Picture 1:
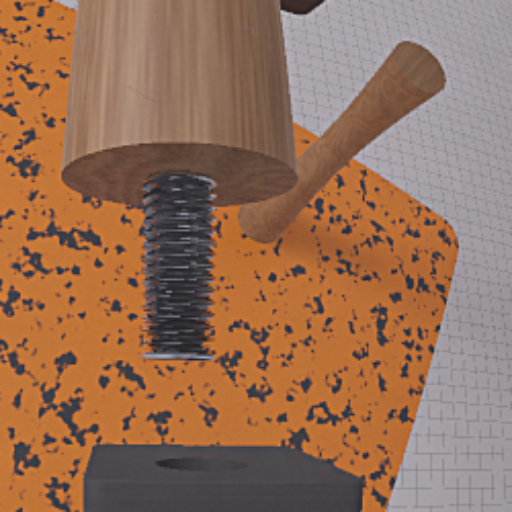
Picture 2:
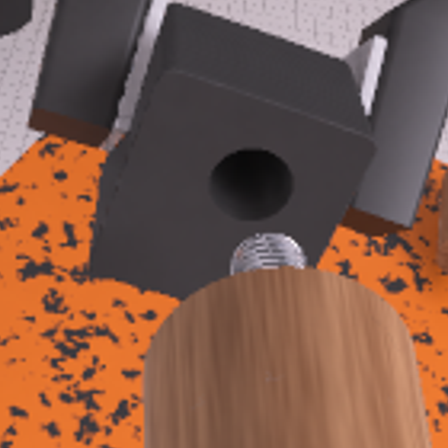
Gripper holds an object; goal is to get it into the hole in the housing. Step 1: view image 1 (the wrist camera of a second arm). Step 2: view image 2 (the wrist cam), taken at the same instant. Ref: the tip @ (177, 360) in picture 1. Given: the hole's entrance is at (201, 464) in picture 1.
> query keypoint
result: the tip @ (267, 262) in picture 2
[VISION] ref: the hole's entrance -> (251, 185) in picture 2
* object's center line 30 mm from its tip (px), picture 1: (179, 88)
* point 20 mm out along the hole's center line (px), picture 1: (204, 265)
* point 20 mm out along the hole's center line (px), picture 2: (261, 289)
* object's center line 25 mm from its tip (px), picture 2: (285, 423)
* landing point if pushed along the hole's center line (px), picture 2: (262, 211)
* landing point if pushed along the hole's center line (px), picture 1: (175, 460)

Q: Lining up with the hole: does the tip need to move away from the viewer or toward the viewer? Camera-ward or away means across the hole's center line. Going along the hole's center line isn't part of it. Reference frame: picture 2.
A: toward

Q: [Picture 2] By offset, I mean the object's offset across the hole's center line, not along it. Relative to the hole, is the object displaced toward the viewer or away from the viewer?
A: Away from the viewer
